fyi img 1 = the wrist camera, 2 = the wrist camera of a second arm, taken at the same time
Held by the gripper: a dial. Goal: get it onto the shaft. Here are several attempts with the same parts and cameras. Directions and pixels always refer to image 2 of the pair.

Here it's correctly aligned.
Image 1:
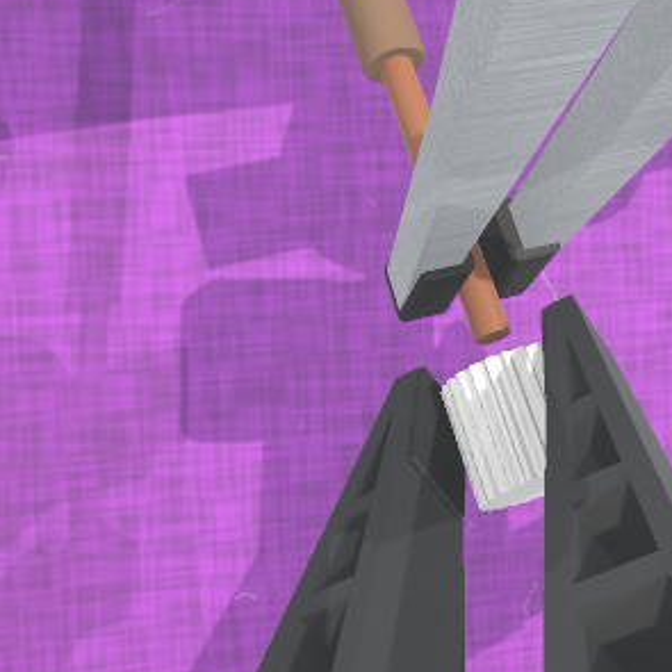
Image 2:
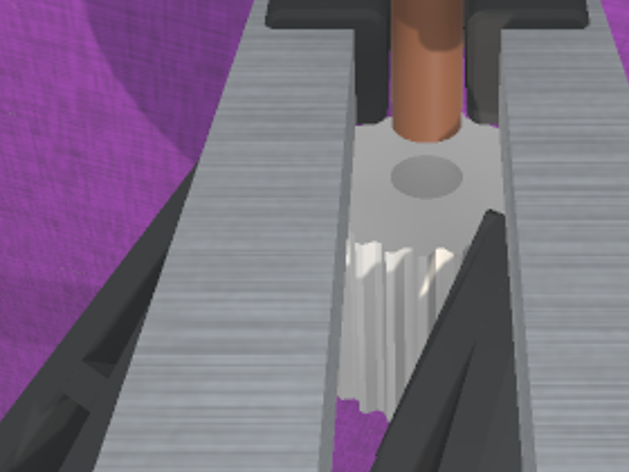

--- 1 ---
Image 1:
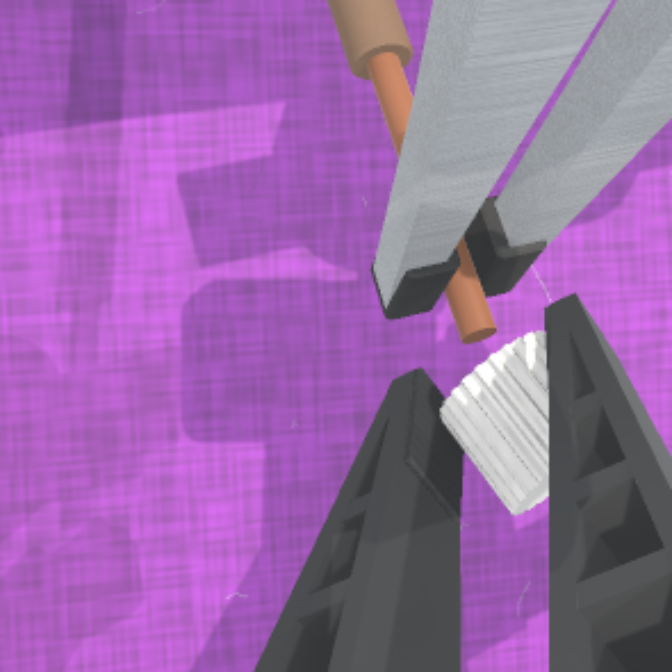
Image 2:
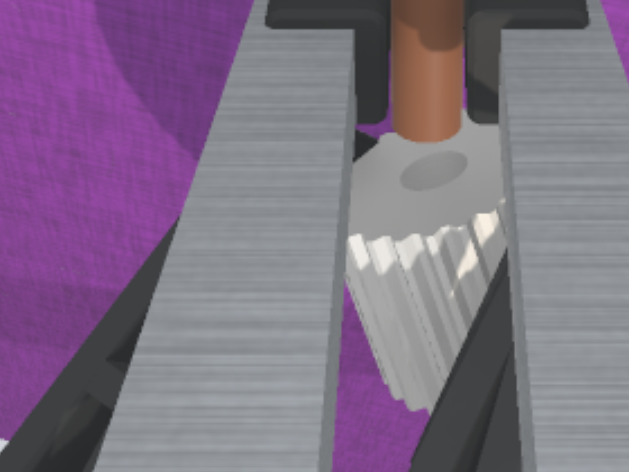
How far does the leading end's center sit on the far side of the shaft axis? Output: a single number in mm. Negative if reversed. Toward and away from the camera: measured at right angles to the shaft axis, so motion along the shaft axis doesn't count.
1.8
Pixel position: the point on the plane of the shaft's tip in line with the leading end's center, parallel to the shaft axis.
(434, 111)
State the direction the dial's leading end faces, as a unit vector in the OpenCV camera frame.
[-0.29, -0.89, -0.35]

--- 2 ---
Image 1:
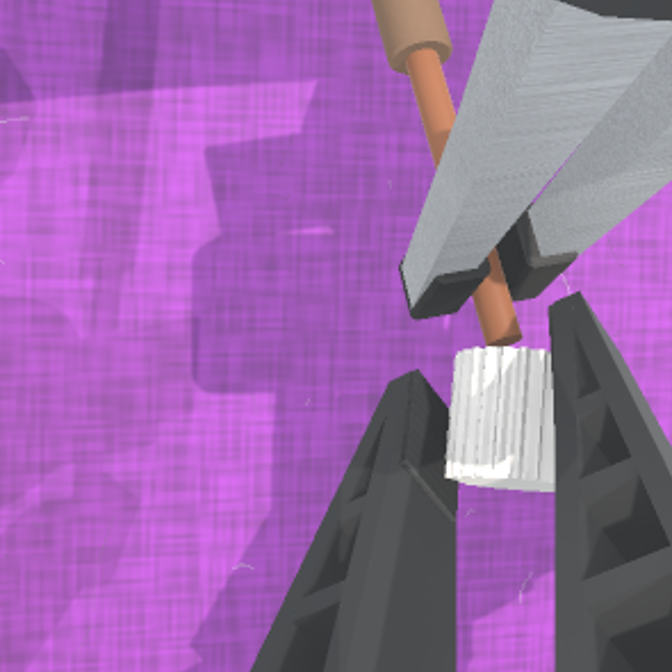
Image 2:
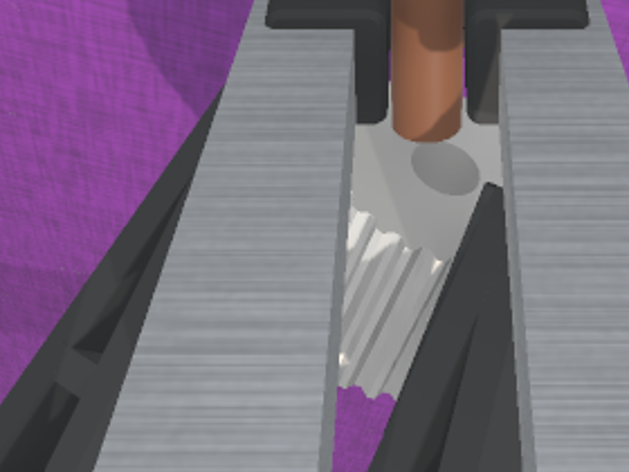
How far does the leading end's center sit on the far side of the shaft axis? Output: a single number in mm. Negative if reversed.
-1.0
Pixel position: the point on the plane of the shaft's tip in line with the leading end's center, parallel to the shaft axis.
(446, 130)
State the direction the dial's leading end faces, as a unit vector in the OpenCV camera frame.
[0.32, -0.76, -0.57]
